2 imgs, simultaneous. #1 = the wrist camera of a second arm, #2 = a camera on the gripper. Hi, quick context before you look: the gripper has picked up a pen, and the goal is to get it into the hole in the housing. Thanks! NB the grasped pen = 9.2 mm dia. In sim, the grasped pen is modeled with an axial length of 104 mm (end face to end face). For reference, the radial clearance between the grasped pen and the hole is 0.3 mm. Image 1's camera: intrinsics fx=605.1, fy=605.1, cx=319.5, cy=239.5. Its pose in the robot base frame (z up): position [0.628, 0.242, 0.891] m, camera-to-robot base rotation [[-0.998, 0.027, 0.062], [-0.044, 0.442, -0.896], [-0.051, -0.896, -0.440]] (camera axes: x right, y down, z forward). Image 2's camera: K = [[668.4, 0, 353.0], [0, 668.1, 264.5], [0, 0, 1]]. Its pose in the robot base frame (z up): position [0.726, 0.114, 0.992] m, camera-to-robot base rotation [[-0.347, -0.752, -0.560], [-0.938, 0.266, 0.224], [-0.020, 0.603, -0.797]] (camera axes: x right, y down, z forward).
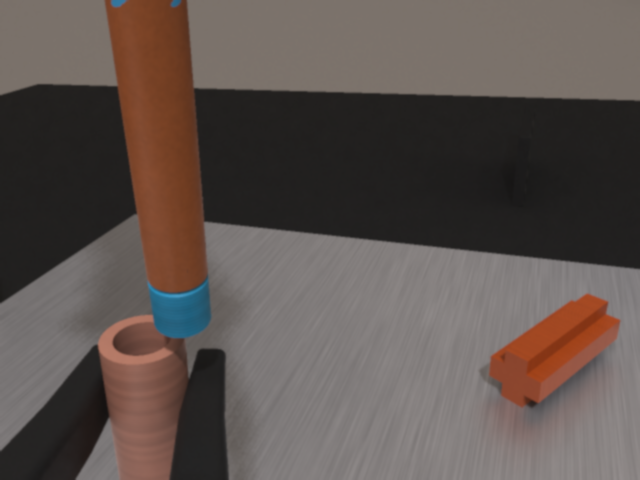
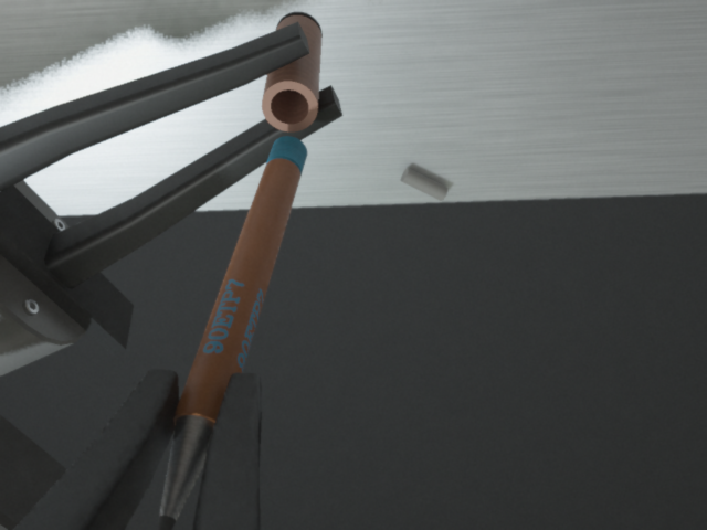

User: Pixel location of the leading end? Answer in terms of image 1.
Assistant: [183, 322]
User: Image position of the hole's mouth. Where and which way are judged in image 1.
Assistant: [142, 338]
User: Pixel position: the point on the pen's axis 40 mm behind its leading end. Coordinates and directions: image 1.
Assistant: [156, 88]
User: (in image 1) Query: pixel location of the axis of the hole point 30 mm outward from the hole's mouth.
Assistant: [123, 174]
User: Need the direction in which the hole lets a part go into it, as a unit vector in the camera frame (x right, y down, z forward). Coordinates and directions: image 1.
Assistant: [-0.03, 0.90, 0.44]
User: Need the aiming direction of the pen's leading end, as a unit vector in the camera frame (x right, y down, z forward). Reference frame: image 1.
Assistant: [-0.05, 0.81, 0.58]
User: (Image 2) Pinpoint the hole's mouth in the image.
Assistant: [289, 107]
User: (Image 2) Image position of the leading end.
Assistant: [290, 148]
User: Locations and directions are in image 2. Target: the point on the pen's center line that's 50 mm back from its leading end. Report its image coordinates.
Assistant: [243, 291]
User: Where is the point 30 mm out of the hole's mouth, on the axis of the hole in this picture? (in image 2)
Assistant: [281, 172]
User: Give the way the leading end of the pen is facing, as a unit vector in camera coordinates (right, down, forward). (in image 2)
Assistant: [0.13, -0.71, 0.69]
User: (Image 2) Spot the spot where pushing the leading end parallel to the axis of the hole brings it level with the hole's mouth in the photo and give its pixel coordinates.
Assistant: [292, 136]
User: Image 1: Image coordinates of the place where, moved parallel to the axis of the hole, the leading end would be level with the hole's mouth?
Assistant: [185, 351]
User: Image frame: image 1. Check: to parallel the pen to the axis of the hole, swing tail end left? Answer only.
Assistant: No
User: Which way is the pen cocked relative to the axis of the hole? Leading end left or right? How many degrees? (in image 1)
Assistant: Right, 2°
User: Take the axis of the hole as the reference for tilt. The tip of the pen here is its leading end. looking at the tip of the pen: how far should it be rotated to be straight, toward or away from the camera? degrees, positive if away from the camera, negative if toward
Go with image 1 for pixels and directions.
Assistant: -9°
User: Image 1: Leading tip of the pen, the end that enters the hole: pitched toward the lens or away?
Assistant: Away
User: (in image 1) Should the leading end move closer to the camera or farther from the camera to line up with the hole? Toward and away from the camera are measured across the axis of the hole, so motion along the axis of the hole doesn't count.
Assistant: Farther
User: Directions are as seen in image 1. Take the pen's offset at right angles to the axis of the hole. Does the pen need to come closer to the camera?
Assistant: No.
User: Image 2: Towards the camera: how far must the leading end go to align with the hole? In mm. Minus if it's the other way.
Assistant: 8.6
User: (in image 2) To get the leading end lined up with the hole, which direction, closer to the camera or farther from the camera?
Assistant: Closer
